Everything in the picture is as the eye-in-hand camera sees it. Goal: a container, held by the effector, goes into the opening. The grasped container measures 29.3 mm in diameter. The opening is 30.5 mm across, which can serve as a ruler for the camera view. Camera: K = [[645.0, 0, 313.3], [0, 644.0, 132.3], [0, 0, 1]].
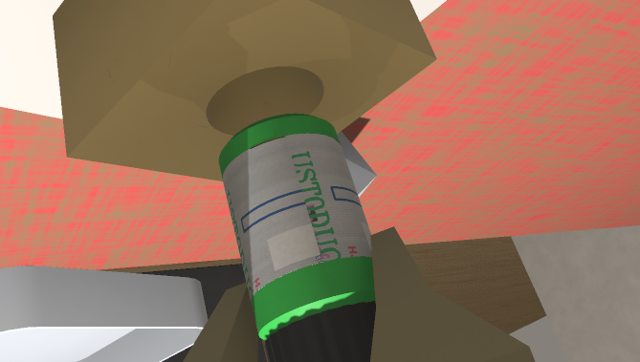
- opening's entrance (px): (266, 103)
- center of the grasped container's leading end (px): (276, 142)
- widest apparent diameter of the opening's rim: 121 px
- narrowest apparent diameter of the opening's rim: 64 px
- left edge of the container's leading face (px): (226, 157)
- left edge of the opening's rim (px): (207, 120)
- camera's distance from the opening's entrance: 16.3 cm
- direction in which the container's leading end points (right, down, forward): [-0.27, -0.84, 0.48]
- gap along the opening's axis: 11.6 mm
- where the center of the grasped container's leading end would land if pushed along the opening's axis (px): (265, 104)
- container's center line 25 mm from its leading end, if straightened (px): (303, 236)
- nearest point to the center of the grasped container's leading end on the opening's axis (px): (277, 142)
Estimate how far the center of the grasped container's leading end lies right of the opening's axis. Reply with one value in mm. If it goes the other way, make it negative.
-0.2
